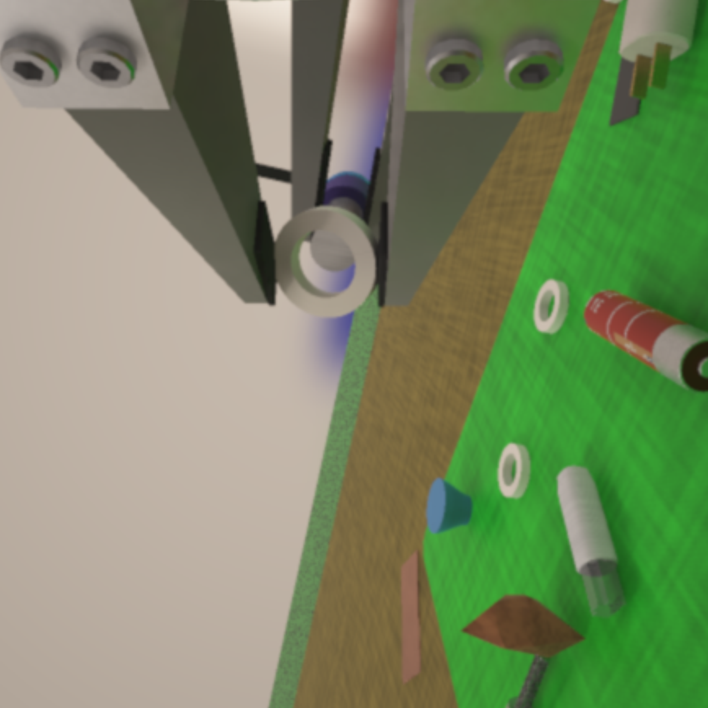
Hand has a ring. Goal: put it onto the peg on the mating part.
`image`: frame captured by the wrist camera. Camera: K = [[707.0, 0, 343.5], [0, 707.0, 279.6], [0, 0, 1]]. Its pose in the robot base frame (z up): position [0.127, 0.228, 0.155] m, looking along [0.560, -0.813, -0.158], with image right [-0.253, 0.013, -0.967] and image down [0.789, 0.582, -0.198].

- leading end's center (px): [330, 259]
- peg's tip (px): [334, 247]
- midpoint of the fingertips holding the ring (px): [327, 283]
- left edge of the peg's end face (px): [310, 247]
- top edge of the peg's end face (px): [334, 223]
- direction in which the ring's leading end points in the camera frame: [0.35, -0.24, 0.91]
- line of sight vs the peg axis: 13°
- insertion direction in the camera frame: [0.05, -0.26, 0.96]
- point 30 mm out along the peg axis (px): [325, 279]
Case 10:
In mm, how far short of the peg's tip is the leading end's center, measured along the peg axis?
Hard to tell when looking along the axis: probably 0 to 14 mm. A side view would settle it.
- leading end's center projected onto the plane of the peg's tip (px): [332, 253]
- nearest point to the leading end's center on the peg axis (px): [332, 253]
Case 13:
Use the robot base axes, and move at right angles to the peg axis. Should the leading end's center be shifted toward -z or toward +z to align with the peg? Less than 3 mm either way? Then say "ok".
ok
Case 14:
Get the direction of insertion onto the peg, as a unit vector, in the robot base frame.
[0.32, -0.94, -0.15]
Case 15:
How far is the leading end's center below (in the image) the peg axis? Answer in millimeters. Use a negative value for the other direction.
1
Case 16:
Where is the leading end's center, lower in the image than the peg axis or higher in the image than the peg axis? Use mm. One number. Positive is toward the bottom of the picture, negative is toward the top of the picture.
1
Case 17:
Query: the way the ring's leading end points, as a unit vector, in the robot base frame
[0.23, -0.87, -0.43]
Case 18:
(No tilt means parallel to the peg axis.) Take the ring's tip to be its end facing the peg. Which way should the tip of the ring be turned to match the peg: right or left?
Left
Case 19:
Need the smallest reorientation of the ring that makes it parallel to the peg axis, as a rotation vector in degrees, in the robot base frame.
[-16, -6, 4]
